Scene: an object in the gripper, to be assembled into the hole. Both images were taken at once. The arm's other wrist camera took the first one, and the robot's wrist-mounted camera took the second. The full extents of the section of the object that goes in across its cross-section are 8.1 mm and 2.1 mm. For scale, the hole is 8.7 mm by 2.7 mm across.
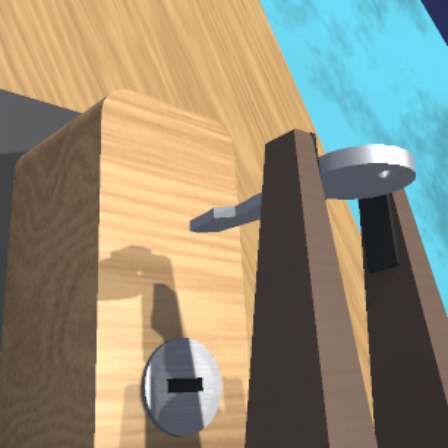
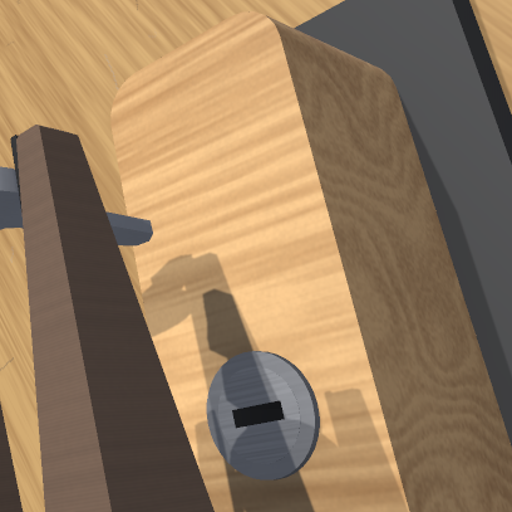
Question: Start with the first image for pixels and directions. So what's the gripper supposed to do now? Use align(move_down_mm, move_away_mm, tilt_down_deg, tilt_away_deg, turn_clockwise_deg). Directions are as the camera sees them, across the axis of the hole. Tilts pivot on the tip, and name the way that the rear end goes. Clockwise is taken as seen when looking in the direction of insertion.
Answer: align(29.1, -3.3, -4, -5, 1)
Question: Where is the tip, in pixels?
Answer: (193, 226)
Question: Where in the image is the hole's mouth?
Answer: (185, 385)
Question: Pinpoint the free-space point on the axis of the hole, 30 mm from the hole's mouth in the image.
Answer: (293, 360)
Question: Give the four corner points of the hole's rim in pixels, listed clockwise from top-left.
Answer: (167, 378), (202, 377), (203, 391), (167, 393)
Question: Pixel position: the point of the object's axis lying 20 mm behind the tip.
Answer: (271, 202)
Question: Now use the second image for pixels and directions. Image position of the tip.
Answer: (141, 237)
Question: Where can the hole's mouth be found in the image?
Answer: (257, 414)
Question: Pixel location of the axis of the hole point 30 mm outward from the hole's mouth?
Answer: (123, 419)
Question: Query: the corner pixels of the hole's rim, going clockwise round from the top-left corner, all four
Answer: (232, 410), (280, 400), (284, 419), (235, 428)
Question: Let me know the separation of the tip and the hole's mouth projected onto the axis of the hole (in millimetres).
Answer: 12.0
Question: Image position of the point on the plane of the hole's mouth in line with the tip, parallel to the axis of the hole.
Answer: (188, 244)
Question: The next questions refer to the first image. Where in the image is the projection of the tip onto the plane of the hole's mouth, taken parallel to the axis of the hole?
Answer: (157, 243)
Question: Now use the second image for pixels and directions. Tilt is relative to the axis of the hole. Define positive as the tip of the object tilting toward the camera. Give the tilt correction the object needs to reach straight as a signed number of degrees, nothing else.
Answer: 7
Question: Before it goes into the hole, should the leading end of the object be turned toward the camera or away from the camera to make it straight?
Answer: toward
